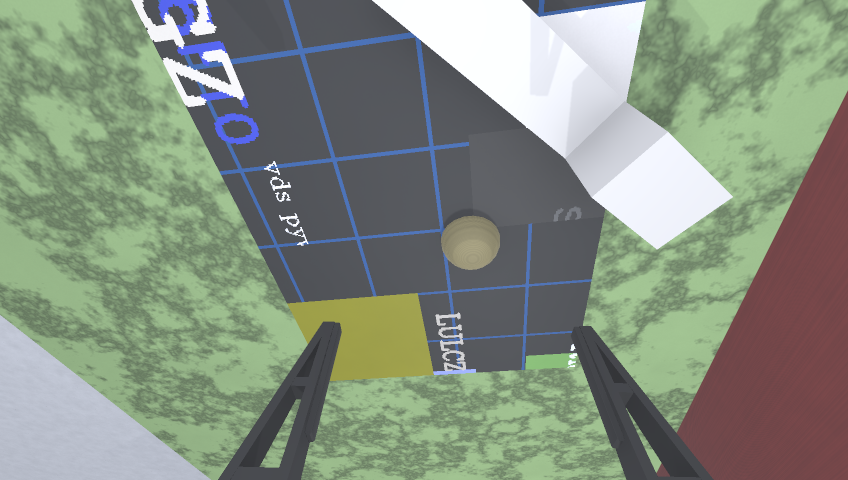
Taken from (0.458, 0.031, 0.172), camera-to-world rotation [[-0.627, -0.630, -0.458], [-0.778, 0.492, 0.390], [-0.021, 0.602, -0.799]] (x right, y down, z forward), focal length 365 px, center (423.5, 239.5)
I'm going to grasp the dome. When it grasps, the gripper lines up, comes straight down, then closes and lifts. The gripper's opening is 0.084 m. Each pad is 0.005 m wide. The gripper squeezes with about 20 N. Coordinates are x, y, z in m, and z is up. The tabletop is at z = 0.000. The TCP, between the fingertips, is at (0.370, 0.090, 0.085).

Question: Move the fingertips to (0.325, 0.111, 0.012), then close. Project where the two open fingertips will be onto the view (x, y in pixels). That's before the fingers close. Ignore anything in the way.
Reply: (395, 283) and (534, 285)

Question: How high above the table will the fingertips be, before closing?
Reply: 0.012 m

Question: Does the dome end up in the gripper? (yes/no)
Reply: no

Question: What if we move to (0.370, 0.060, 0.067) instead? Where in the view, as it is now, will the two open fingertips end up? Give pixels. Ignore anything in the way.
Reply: (405, 258) and (632, 261)

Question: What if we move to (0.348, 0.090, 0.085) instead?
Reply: (381, 355) and (596, 359)

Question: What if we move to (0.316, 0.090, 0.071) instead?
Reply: (431, 364) and (614, 367)

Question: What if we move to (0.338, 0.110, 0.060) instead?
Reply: (369, 337) and (545, 340)

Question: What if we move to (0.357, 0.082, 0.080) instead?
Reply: (381, 325) and (602, 329)

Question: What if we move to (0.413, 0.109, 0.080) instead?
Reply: (212, 272) and (457, 276)

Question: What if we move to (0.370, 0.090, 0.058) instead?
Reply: (353, 276) and (552, 279)
